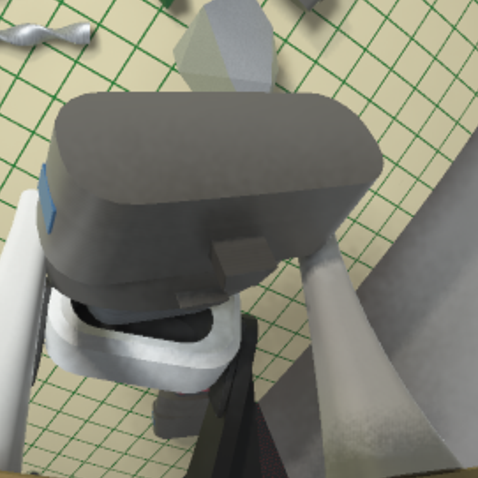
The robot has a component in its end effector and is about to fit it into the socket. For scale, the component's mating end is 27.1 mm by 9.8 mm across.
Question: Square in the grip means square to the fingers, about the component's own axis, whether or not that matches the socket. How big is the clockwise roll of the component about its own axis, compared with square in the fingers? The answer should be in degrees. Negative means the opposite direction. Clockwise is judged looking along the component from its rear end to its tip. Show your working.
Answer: Across its tip, its midline runs from (88, 305) to (210, 288)
Square in the fingers, that would run from (87, 286) to (214, 306)
So it's rolled about 18° counterclockwise
Final answer: -18
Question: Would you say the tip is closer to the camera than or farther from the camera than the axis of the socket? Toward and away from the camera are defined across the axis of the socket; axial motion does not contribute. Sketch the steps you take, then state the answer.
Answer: Tip at (151, 297), socket at (143, 308)
Gap along the axis ≈ 8.5 mm
Pushed straight in, it lands at (143, 318)
Its miss has a component of 8.4 px closer to the camera
Scale that way ≈ 4.11 px/mm
Offset = 8.4 / 4.11 = 2.0 mm
Final answer: Closer
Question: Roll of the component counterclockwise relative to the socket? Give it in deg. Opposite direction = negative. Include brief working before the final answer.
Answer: Across its tip, its midline runs from (88, 305) to (210, 288)
Matched to the socket, that would run from (87, 282) to (214, 310)
So it's rolled about 23° counterclockwise
Final answer: +23
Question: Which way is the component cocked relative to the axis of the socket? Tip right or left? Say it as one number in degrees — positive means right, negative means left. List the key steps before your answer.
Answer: Tip at (151, 297)
30 mm back along its center line: (203, 204)
If it were straight, that would be at (191, 200)
The difference has a component of 12.5 px right
At about 6.42 px/mm, that's 12.5 / 6.42 = 1.9 mm
Its rear end leans asin(1.9 / 30) = 4° that way, so its tip points left
Final answer: -4
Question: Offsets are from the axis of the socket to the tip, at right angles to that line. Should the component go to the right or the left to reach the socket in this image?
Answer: The left
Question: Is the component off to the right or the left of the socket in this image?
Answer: The right
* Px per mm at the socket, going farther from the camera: 4.1
